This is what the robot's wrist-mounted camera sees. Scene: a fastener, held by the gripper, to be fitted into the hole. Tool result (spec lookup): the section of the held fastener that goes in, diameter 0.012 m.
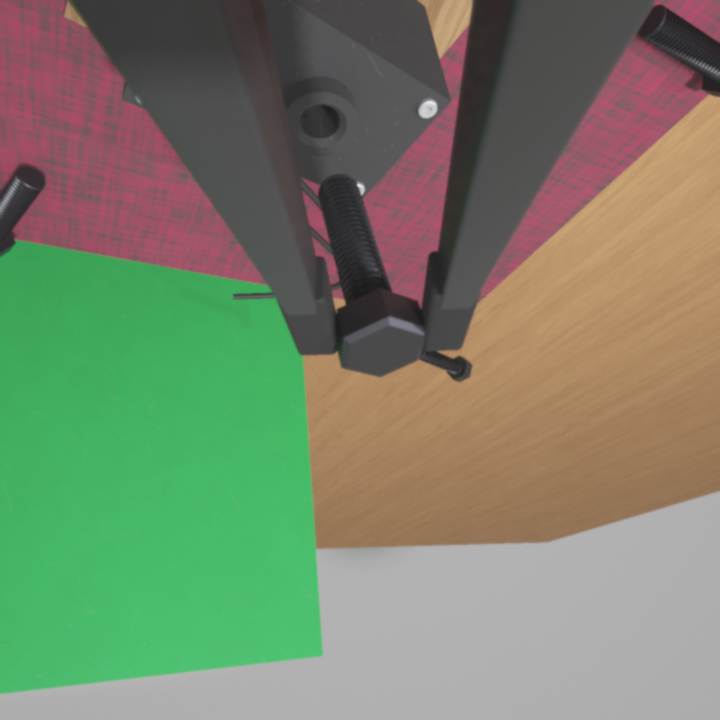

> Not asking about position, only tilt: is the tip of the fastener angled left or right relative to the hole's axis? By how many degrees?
5.8° left

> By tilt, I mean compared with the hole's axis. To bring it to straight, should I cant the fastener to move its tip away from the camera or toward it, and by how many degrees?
Tip toward the camera, 8.1°

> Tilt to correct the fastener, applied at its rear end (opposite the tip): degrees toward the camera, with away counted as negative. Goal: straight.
-8.1°

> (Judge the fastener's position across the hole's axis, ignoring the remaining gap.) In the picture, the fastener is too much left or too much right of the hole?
Too much right

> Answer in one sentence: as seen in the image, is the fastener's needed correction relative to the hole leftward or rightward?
Its needed correction is leftward.

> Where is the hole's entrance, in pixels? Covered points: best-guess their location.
[320, 126]

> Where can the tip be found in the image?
[338, 190]

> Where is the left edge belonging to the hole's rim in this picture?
[300, 128]

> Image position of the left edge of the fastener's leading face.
[318, 194]

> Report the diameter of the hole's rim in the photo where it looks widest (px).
40

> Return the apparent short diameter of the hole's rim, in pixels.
34

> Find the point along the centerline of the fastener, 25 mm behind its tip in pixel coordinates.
[355, 250]

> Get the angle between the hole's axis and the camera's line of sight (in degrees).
39.1

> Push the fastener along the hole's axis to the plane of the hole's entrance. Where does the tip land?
[330, 124]
